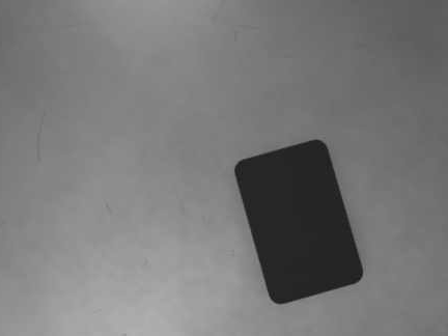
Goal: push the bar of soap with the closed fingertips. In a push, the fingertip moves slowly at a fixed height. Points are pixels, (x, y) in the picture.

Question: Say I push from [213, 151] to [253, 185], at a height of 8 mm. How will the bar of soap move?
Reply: It slides along with almost no turn.
